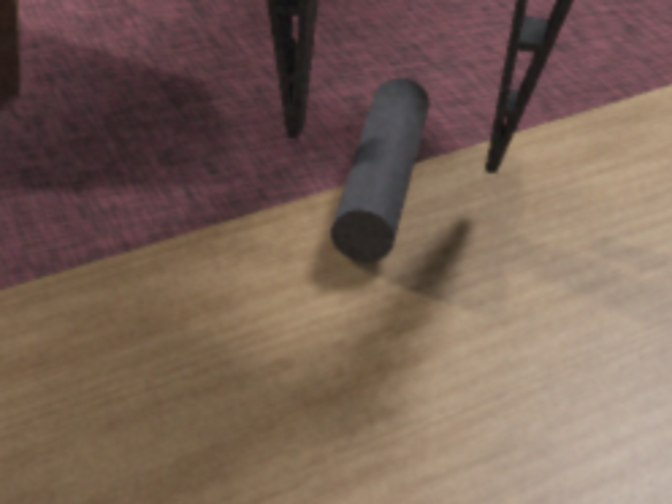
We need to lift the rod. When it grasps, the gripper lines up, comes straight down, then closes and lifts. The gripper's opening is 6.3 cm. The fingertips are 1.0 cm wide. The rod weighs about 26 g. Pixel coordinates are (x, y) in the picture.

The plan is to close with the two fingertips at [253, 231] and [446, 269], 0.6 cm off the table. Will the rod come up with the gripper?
Yes.
